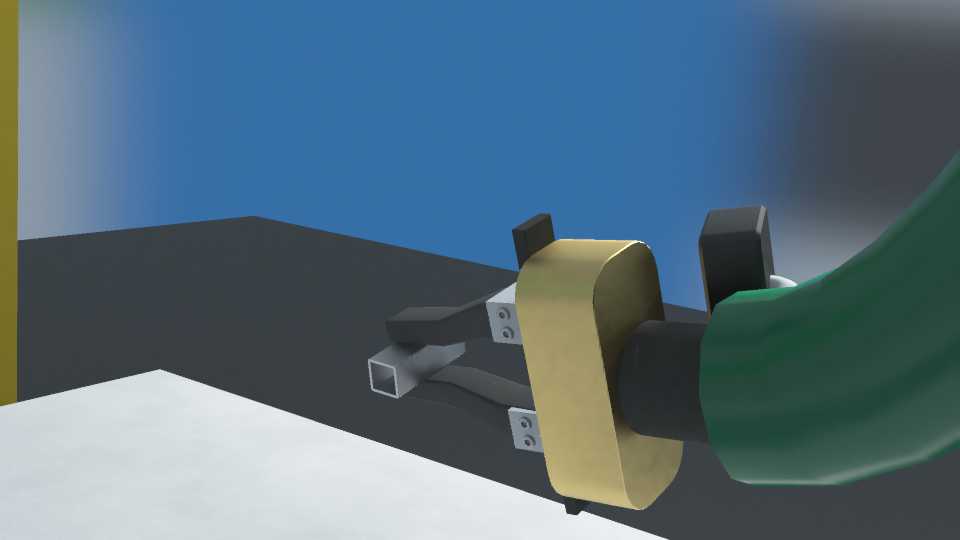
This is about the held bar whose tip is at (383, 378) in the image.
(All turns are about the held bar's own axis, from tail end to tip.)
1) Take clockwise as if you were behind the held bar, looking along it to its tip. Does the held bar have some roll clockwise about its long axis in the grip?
no

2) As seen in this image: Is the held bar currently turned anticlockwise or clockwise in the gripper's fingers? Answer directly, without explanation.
clockwise

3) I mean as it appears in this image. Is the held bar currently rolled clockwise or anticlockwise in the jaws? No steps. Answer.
clockwise
